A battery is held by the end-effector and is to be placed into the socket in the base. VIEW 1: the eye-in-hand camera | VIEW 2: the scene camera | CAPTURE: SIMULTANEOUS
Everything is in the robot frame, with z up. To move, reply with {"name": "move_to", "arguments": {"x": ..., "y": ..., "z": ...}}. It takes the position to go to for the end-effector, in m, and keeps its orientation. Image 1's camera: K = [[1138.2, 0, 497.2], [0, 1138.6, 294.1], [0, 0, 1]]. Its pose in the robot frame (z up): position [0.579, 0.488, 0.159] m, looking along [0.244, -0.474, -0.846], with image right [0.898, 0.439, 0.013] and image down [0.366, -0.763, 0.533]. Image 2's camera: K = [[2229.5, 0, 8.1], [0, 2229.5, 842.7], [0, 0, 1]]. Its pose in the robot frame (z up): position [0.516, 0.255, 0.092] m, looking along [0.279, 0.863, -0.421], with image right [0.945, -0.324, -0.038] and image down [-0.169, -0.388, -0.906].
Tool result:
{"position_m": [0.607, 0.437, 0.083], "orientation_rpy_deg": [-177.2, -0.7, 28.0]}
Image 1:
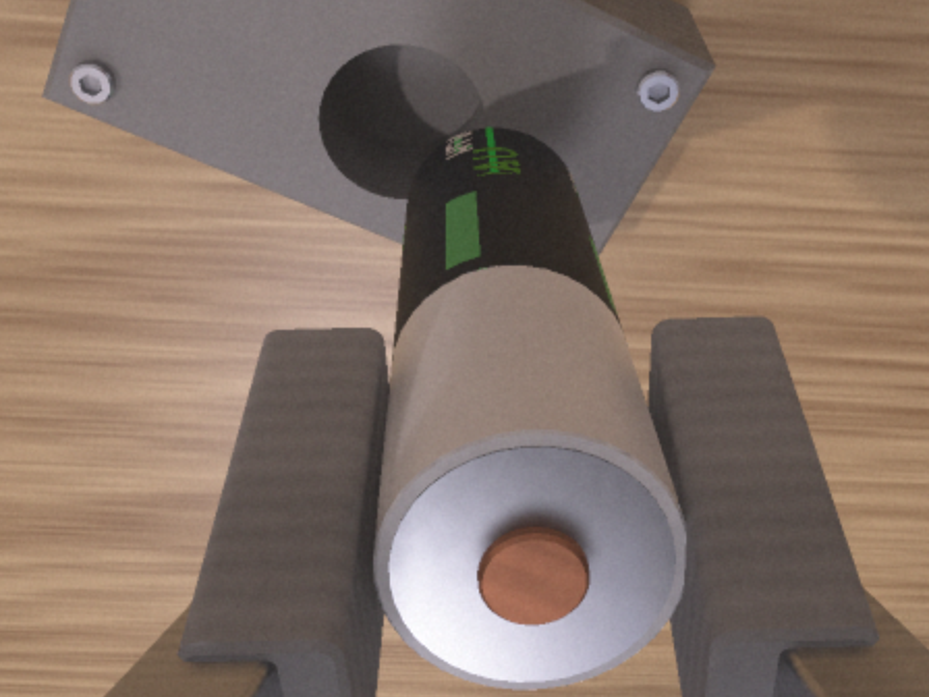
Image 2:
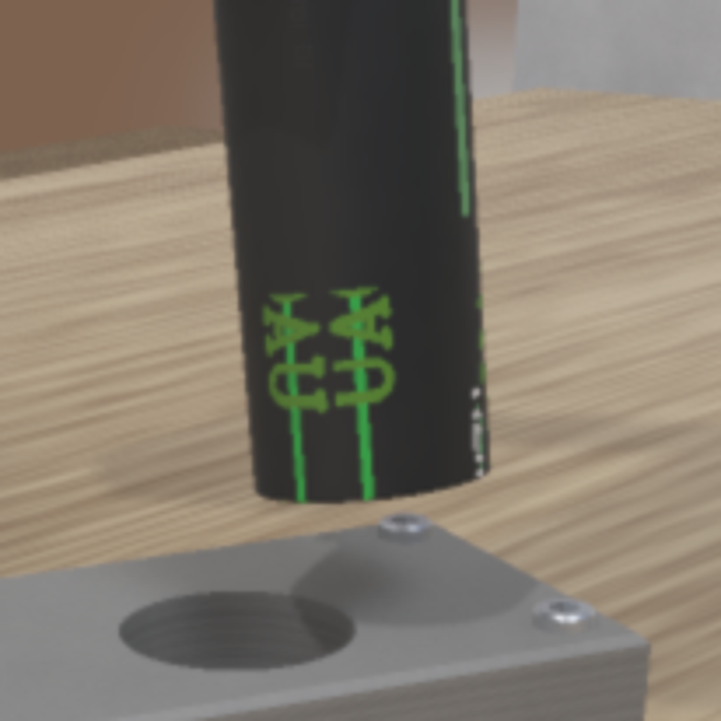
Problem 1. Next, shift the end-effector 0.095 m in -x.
{"name": "move_to", "arguments": {"x": 0.512, "y": 0.437, "z": 0.083}}
